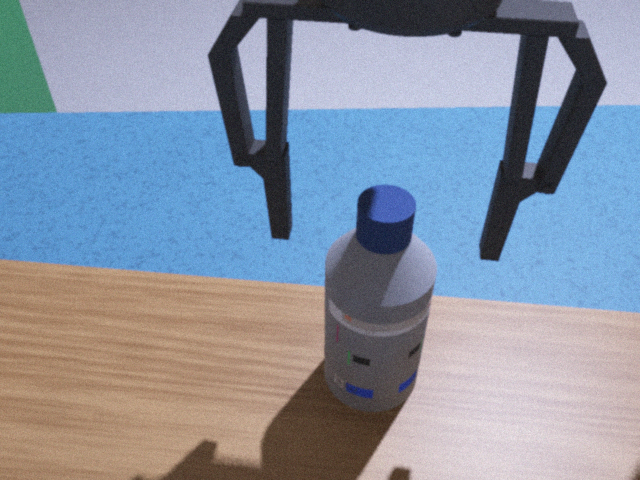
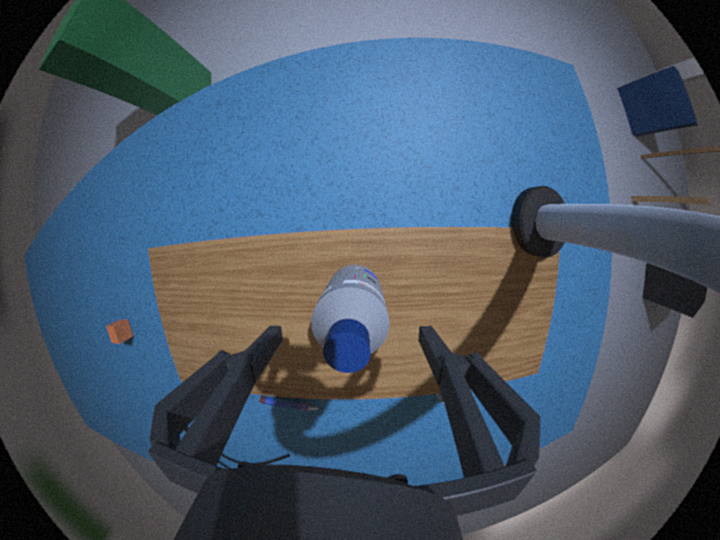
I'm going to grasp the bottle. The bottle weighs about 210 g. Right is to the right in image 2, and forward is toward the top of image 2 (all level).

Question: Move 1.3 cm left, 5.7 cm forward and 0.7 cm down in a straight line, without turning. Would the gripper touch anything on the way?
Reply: No
